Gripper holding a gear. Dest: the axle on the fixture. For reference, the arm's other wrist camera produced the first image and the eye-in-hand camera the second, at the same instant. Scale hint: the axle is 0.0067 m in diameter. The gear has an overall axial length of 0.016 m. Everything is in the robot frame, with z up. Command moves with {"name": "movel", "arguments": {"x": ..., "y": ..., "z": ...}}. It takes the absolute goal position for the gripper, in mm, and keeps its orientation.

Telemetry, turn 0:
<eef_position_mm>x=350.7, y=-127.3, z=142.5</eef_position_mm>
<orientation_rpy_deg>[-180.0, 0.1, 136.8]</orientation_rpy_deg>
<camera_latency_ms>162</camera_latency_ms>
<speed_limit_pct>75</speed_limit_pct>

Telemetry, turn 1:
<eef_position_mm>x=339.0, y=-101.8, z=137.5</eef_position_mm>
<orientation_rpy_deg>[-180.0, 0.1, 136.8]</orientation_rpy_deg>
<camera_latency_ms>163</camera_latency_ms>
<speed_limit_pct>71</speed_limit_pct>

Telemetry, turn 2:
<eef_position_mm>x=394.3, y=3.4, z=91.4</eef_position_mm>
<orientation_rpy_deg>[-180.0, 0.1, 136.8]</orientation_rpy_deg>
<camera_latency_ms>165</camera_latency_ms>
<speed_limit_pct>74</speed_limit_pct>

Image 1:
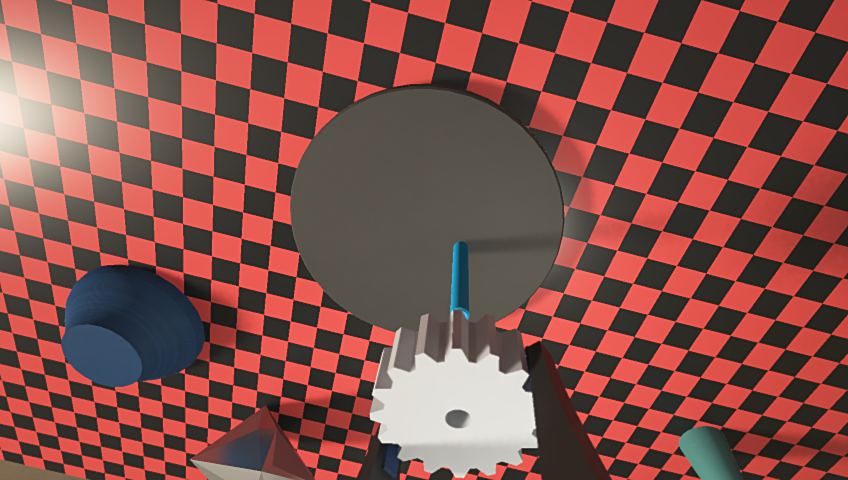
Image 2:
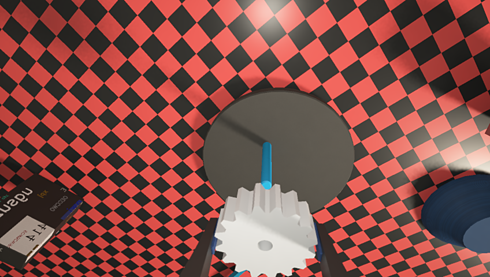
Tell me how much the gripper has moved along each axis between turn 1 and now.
x=55.3, y=105.2, z=-46.1

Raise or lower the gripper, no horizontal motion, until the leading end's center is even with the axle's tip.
{"name": "movel", "arguments": {"x": 394.3, "y": 3.4, "z": 63.8}}
